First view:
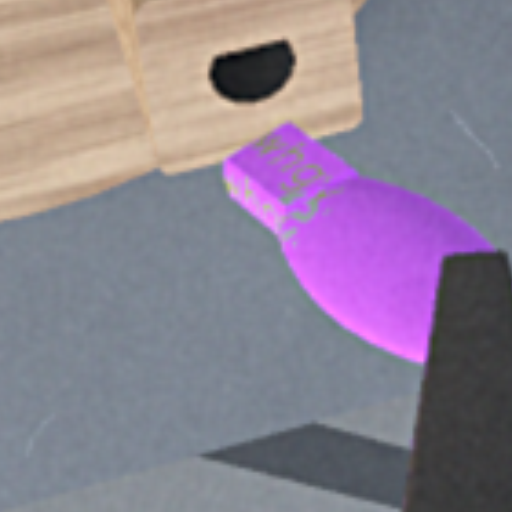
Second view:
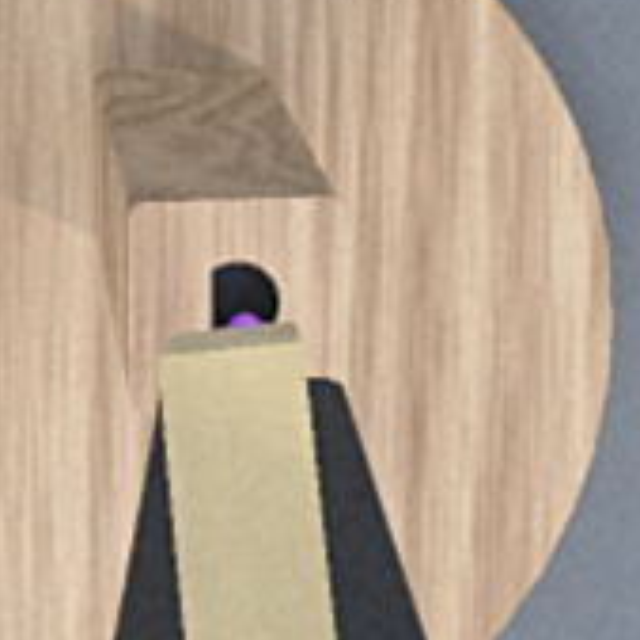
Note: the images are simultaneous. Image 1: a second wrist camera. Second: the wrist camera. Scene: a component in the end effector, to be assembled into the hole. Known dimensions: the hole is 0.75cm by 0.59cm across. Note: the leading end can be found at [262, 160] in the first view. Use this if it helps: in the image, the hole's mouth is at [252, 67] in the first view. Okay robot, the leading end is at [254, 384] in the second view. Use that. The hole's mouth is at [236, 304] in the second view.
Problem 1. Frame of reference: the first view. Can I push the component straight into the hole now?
Not yet. Tilt the component's rear end 19° to the left and 5° further from the camera, pivoting on its leading end. Roll it 5° clockwise, as seen from its rear end. Shift the component 1.9 mm to the right and 0.6 mm further from the camera. Then guide it straight in.
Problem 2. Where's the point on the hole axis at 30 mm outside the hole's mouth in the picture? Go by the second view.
[293, 460]
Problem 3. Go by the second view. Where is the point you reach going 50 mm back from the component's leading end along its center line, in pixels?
[250, 453]
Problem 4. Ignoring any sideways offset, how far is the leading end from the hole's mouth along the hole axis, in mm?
11.8 mm
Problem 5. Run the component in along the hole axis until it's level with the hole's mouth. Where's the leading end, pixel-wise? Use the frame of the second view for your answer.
[234, 327]
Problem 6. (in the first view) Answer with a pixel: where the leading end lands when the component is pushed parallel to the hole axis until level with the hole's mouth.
[229, 71]
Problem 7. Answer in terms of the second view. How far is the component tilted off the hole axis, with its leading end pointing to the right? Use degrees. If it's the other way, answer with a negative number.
2
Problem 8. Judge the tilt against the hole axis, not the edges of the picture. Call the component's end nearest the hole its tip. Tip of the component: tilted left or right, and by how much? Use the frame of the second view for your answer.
Right by 2°
